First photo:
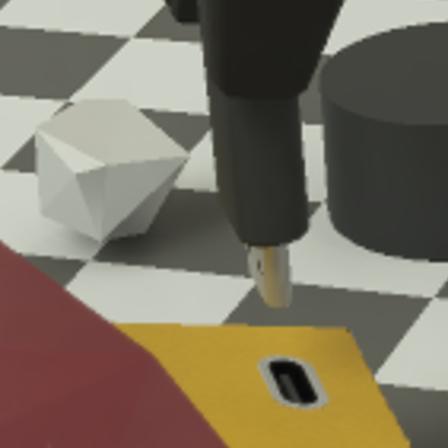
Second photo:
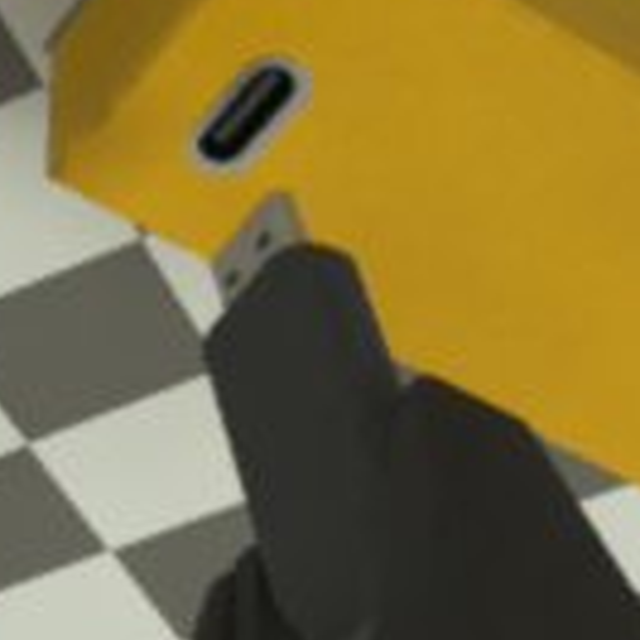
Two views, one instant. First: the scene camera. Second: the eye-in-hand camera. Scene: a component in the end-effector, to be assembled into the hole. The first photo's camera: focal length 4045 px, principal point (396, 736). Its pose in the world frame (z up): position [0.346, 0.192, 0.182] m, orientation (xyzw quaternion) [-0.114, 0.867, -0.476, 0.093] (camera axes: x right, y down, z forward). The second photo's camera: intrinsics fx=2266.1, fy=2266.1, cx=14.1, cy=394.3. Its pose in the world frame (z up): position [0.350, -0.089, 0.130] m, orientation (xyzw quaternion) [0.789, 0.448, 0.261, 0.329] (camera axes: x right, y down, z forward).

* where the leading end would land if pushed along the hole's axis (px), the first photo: (261, 367)
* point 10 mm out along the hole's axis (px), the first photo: (306, 278)
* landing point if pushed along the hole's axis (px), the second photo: (247, 158)
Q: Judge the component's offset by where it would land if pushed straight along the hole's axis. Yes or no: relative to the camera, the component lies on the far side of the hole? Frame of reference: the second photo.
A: Yes
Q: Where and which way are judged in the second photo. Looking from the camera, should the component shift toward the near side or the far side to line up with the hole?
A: Near side
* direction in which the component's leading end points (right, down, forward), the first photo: [0.07, 0.82, 0.56]
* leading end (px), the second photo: (251, 230)
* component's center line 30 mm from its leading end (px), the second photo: (370, 589)
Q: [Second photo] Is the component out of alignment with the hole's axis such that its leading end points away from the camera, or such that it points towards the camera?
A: towards
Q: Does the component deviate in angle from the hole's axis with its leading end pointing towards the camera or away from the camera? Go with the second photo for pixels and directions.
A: towards
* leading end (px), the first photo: (271, 288)
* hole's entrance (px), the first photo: (292, 382)
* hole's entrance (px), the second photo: (246, 115)
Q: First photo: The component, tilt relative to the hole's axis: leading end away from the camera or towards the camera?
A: away
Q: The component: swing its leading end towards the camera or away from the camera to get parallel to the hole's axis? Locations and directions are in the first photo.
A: towards
